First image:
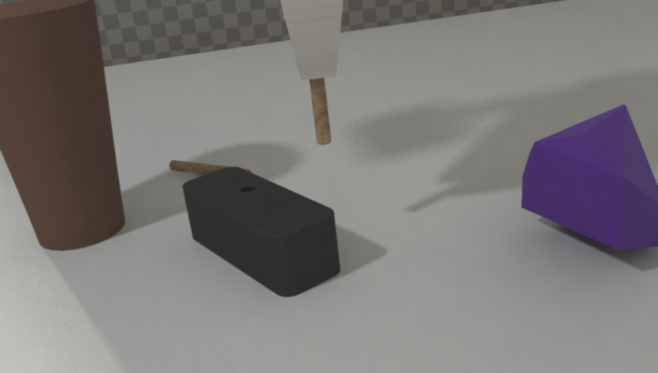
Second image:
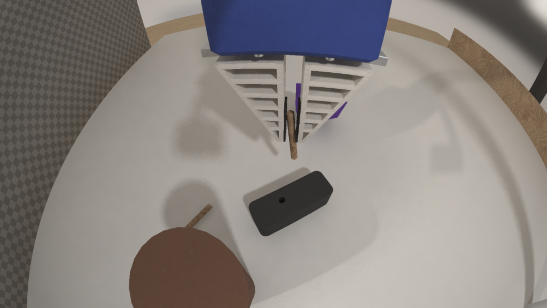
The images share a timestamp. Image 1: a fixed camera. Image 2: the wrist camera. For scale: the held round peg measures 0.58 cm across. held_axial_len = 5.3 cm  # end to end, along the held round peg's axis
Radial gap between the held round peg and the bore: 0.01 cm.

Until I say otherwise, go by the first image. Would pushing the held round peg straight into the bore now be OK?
No. Tilt the held round peg's top 6 degrees toward the viewer, pivoting on its lower end. Move the held round peg 33 mm to the left and 9 mm away from the viewer. Then slide it straight in.
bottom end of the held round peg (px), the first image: (324, 143)
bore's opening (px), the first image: (247, 188)
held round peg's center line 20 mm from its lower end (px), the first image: (318, 92)
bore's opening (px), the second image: (281, 199)
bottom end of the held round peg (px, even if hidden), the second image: (294, 157)
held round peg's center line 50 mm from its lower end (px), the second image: (290, 115)
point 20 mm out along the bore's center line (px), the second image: (281, 189)
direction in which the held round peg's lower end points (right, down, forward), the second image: [0.13, 0.61, 0.78]
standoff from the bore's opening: 18 mm
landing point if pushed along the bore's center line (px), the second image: (293, 168)
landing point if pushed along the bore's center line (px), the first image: (329, 186)
